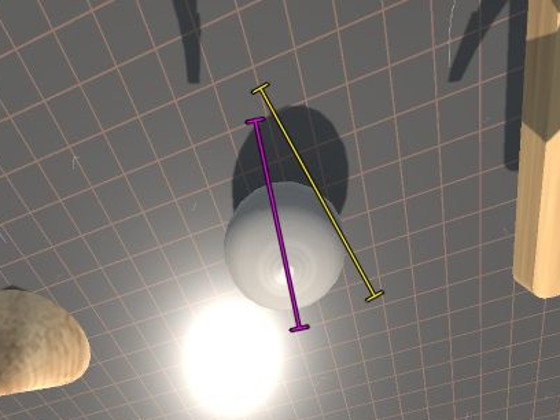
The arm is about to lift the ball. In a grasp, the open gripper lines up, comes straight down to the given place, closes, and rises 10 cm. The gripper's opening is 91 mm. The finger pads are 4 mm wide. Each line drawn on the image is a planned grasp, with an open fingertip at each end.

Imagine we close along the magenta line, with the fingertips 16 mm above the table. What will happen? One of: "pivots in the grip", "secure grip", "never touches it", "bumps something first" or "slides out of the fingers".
secure grip
